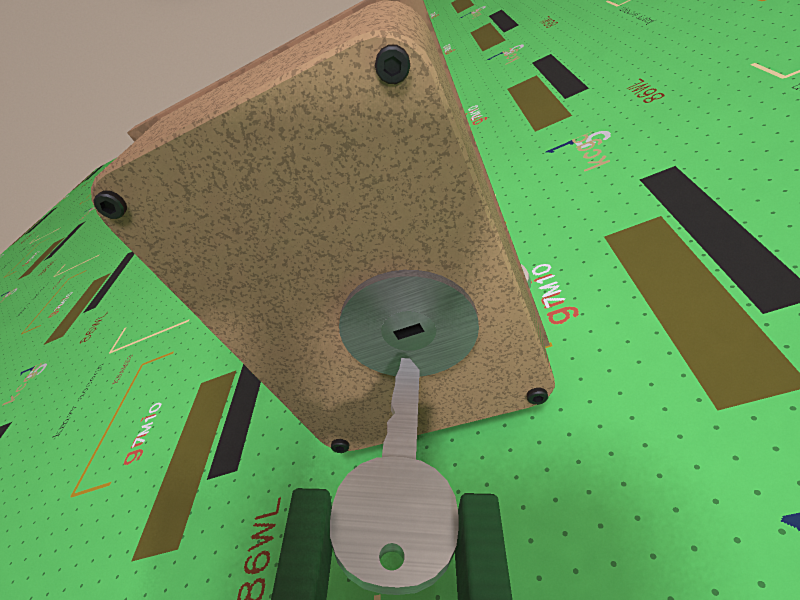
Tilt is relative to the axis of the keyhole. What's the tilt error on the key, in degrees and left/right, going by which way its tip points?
2° right
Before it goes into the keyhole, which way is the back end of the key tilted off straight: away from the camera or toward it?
The back end is tilted 3° away from the camera.
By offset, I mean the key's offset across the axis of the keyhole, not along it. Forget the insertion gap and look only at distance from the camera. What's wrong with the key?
Too far from the camera.
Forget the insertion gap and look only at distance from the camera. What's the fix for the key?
Move it toward the camera.
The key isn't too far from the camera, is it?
Yes, it is.
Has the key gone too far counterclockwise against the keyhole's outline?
No
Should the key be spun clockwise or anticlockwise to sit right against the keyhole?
anticlockwise
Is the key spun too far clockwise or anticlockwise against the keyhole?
clockwise
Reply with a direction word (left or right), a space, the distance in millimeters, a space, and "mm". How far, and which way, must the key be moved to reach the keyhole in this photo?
right 0.6 mm
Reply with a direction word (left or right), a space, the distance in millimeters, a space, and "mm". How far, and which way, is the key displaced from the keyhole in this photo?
left 0.6 mm
